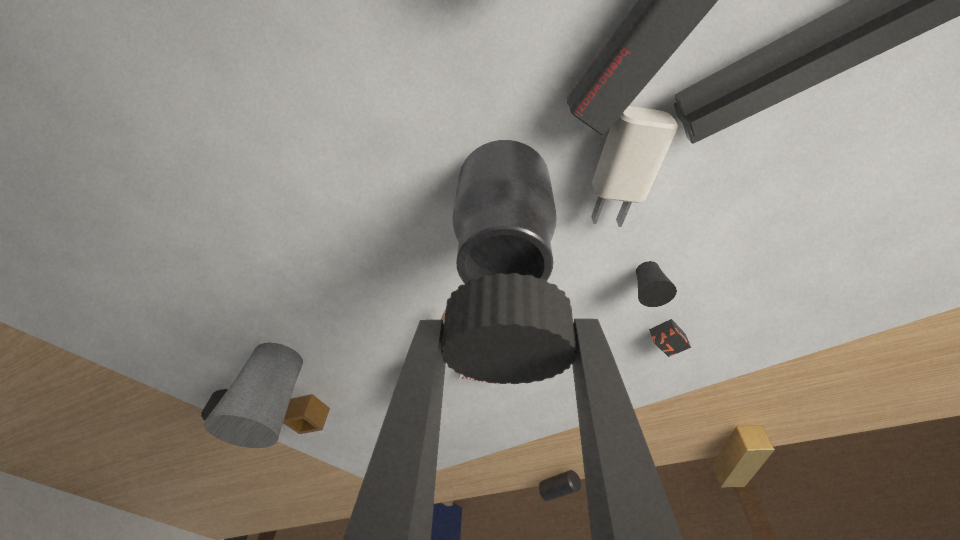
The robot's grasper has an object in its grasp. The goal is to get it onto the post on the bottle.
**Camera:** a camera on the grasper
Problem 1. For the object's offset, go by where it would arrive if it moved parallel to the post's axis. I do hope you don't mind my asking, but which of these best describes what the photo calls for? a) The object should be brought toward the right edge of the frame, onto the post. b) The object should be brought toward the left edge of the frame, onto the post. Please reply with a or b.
b
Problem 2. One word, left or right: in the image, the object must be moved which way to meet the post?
left
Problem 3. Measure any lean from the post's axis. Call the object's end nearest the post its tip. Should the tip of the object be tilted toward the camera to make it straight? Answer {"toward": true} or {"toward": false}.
{"toward": false}
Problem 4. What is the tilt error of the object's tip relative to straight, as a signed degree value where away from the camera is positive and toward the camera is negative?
-11°
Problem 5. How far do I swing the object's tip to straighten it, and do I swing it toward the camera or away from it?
11°, away from the camera
